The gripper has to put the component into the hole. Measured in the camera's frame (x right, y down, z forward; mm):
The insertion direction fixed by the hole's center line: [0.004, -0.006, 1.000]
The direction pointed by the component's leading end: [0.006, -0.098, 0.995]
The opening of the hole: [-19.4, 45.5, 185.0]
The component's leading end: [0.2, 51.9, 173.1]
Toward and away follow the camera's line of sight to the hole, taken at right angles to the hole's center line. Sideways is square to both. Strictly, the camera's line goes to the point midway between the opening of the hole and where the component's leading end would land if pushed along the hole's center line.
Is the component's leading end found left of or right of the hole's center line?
Right
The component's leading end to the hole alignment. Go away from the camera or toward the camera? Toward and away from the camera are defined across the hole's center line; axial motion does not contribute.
Toward
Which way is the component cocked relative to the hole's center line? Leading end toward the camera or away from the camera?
Toward
